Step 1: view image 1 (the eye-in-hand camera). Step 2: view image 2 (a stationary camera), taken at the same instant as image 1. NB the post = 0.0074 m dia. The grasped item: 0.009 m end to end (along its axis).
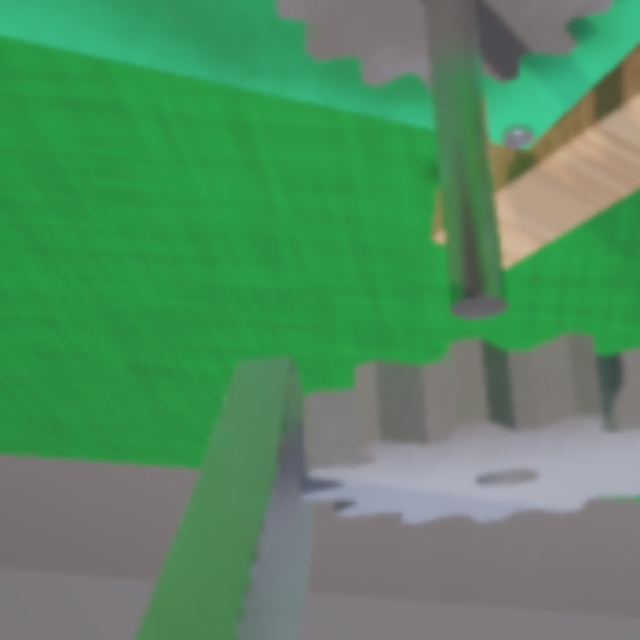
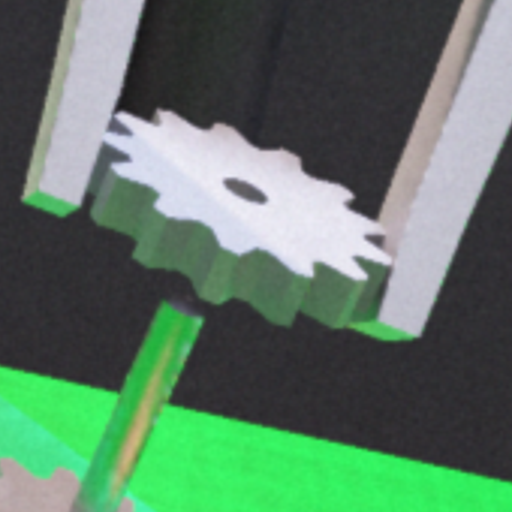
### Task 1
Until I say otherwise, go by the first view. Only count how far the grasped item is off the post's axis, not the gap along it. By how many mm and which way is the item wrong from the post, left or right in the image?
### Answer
1 mm right
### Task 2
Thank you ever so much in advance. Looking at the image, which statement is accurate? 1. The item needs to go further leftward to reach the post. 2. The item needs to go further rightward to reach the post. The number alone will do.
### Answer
1
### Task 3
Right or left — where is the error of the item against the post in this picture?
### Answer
Right
